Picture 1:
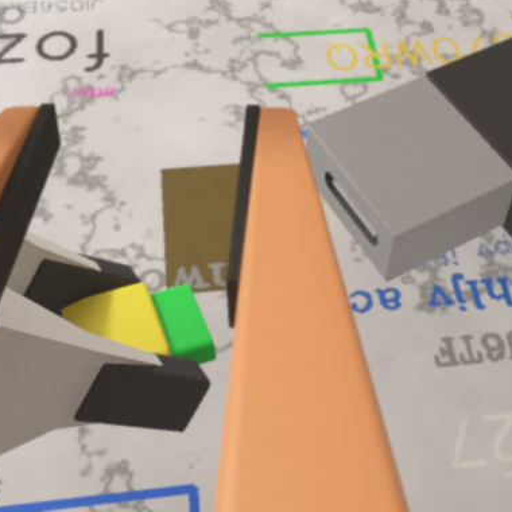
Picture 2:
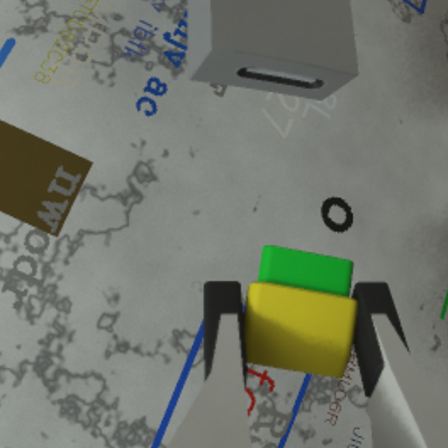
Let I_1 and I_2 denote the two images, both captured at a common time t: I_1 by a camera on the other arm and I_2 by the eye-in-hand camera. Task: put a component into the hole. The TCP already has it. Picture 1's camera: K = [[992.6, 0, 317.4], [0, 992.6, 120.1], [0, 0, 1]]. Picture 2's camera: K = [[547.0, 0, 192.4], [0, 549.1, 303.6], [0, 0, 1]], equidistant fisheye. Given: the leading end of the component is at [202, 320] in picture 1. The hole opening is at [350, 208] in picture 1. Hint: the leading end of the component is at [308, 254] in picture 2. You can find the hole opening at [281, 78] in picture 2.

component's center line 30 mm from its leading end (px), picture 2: [291, 369]
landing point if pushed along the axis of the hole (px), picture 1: [366, 241]
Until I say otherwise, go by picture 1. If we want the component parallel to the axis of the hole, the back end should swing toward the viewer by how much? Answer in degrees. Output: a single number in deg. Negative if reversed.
+5
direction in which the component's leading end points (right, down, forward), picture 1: [0.93, -0.22, 0.29]
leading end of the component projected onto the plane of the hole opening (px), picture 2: [301, 89]
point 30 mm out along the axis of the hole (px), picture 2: [286, 186]
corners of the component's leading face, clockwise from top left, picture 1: [187, 279], [215, 345], [217, 364], [190, 297]
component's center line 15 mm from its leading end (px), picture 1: [138, 338]
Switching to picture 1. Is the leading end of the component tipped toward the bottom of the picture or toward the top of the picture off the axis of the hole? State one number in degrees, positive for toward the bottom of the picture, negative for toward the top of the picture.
+9
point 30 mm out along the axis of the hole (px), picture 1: [246, 256]
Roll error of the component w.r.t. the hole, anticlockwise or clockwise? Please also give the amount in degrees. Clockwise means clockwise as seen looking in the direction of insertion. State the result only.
anticlockwise, 17°
